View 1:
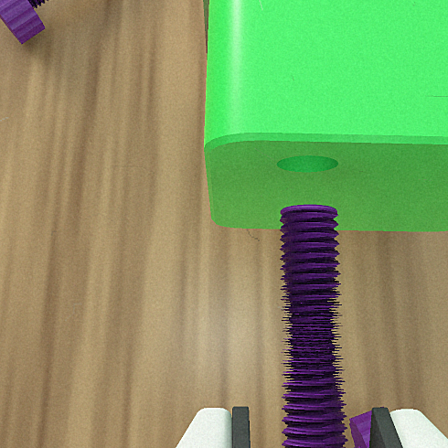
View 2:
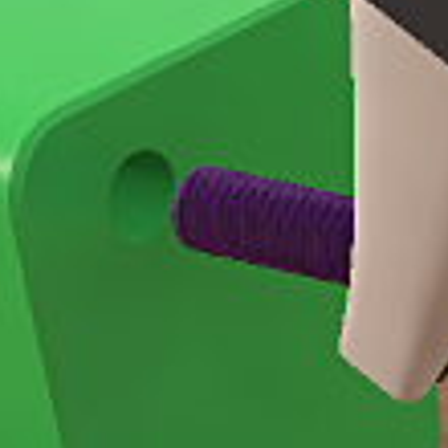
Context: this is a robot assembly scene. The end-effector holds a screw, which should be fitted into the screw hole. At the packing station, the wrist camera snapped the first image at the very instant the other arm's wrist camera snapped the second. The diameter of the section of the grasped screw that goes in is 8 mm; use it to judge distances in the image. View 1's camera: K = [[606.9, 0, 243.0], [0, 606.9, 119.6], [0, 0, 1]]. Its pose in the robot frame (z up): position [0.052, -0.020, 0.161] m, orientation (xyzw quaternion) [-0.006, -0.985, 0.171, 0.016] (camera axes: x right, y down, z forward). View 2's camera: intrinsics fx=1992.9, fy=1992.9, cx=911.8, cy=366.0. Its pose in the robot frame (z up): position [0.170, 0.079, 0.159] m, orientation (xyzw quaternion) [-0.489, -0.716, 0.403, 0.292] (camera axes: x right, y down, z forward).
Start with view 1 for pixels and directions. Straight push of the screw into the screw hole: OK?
Yes. It's lined up and straight, so push it straight in.
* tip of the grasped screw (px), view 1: (308, 210)
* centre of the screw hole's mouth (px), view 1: (307, 164)
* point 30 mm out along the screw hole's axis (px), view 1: (312, 402)
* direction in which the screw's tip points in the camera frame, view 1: [0.01, -0.94, 0.34]
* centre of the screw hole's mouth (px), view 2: (142, 195)
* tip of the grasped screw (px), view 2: (199, 207)
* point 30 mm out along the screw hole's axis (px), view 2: (423, 260)
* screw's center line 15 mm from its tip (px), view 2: (340, 239)
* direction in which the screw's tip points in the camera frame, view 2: [-0.93, -0.21, 0.31]
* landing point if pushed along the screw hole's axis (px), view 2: (142, 194)
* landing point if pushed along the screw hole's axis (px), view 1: (307, 164)
